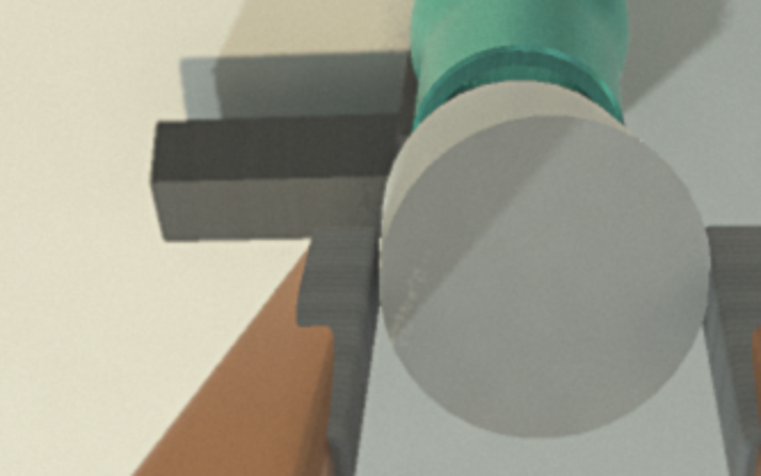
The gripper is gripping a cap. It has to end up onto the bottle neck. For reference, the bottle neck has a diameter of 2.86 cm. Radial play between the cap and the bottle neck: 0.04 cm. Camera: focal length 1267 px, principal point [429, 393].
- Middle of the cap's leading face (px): [517, 218]
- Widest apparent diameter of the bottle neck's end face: 205 px
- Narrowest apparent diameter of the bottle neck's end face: 181 px
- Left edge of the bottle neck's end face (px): [416, 147]
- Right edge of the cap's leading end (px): [650, 215]
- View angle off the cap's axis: 13 degrees
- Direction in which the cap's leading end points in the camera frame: [-0.02, -0.34, 0.94]
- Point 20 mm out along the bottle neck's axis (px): [517, 228]
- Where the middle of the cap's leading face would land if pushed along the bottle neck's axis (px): [517, 145]

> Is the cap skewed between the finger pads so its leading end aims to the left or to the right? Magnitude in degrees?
Left, 5 degrees

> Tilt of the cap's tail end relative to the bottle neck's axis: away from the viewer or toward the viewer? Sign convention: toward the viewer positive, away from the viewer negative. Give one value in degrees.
21

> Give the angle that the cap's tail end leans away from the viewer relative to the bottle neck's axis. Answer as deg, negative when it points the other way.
-21

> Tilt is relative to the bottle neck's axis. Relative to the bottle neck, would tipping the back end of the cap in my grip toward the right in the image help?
No
